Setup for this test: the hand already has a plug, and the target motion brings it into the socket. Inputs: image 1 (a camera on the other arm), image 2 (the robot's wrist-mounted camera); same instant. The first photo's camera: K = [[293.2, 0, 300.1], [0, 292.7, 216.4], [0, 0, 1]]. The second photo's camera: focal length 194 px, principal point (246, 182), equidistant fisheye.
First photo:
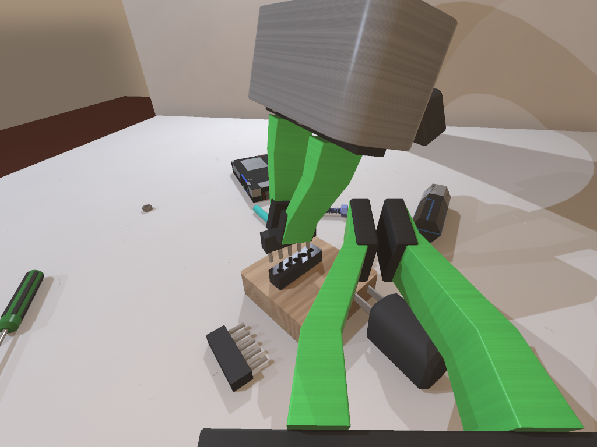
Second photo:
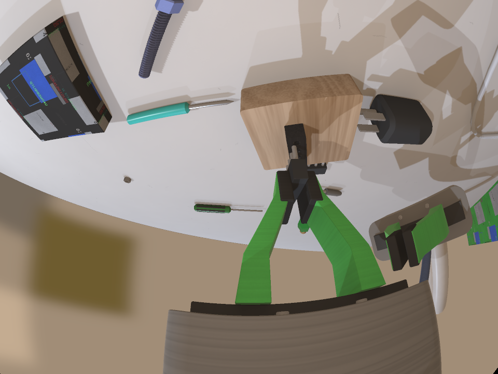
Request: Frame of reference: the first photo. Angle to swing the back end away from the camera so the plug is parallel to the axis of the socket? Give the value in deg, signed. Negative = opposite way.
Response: 1
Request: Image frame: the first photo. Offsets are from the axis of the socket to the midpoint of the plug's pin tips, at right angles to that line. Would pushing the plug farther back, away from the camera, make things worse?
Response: Yes
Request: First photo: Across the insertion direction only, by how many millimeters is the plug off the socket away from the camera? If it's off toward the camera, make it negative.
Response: +4.7 mm
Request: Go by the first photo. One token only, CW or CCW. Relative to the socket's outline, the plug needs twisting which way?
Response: CCW
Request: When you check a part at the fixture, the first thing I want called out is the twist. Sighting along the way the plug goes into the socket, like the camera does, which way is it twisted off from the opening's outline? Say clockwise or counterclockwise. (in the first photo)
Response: clockwise
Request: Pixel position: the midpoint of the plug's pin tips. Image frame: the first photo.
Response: (290, 254)
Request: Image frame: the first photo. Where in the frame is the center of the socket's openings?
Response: (296, 259)
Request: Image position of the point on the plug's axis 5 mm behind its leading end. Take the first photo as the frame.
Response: (289, 249)
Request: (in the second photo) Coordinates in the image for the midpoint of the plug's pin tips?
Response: (289, 160)
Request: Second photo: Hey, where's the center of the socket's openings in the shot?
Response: (298, 156)
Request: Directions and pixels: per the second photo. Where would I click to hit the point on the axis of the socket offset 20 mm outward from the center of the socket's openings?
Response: (301, 181)
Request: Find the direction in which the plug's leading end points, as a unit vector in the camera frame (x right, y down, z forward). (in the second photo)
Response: [-0.01, -0.89, 0.45]
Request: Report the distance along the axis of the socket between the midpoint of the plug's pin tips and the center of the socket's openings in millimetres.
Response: 1.8 mm
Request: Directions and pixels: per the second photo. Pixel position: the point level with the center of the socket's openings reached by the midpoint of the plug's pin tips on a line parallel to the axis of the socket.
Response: (289, 158)
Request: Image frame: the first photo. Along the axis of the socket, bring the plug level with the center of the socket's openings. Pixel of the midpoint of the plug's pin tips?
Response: (290, 256)
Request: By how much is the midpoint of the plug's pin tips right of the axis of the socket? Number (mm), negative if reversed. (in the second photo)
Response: -6.5
